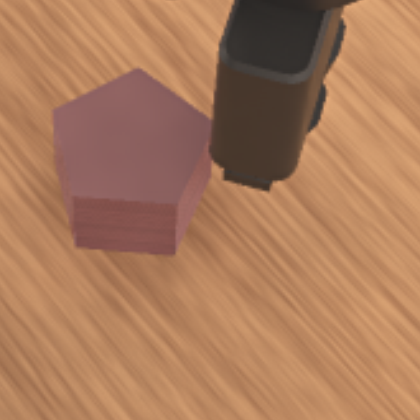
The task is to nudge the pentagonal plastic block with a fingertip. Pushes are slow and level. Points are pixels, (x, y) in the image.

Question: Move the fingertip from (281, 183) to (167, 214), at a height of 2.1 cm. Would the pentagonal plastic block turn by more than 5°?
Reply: Yes
